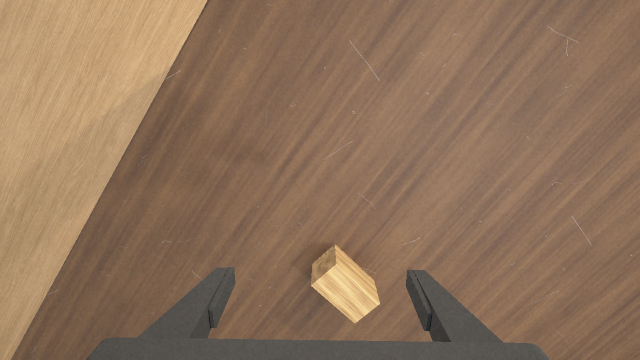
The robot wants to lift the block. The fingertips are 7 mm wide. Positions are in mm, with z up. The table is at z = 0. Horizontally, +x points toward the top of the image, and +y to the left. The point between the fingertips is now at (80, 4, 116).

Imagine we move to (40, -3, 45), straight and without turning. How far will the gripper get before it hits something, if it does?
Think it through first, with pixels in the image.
Path of the gripper's tip: (320, 276) to (332, 266)
Height above the table: 116 mm to 45 mm
Nothing is in the way.
Answer: All the way
